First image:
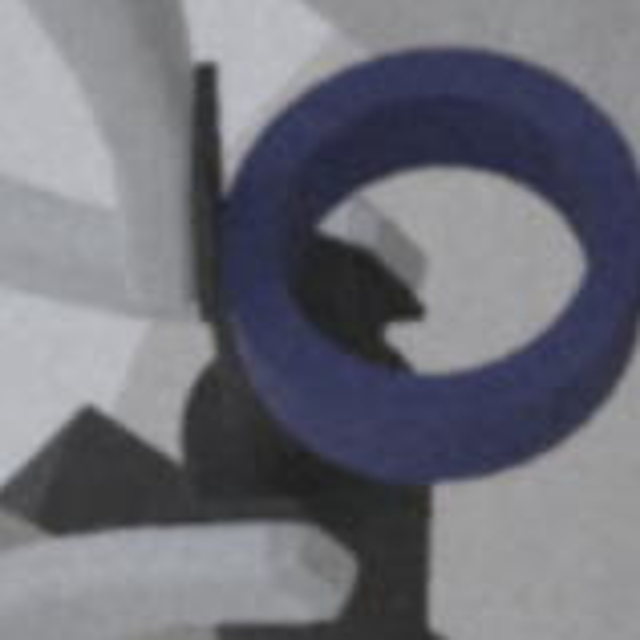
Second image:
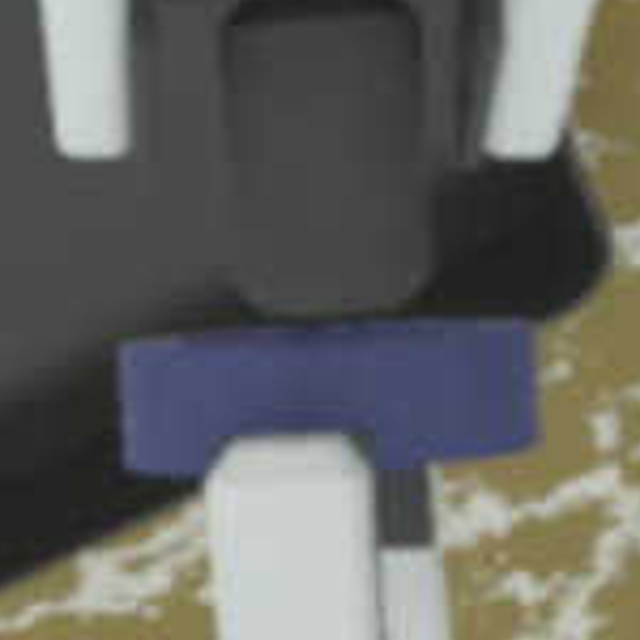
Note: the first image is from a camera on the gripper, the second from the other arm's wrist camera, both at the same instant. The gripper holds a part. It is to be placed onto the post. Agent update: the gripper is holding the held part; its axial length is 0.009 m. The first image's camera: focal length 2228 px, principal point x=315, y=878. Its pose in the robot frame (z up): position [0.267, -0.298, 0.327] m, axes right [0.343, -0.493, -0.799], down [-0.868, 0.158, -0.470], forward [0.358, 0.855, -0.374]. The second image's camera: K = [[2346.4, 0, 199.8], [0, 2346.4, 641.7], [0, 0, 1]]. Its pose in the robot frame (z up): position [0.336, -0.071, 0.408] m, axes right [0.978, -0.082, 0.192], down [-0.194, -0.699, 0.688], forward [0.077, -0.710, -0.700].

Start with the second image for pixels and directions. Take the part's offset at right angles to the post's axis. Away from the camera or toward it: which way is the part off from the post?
away
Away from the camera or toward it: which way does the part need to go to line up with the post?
toward
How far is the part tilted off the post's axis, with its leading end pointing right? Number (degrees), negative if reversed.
1
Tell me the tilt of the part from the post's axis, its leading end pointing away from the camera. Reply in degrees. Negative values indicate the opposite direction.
4
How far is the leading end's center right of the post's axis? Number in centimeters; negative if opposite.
-0.06
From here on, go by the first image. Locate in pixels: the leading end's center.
x=438, y=299
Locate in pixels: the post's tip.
x=295, y=291
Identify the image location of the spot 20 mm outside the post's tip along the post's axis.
x=282, y=120
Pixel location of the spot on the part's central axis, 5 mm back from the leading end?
x=435, y=260
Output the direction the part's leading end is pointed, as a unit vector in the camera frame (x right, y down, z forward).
[0.10, 0.29, 0.95]
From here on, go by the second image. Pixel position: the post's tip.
x=334, y=308
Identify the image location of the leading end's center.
x=327, y=332
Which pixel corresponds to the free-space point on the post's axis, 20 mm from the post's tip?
x=352, y=605
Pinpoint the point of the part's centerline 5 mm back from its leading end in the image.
x=330, y=403
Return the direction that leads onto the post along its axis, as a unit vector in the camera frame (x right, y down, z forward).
[-0.07, -0.97, -0.23]
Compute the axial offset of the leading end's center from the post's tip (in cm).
0.26 cm
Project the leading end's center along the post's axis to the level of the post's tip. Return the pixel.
x=325, y=295
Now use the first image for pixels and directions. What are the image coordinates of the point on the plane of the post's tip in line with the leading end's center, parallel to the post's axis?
x=438, y=319
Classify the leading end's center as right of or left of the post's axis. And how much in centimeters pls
right, 1.02 cm
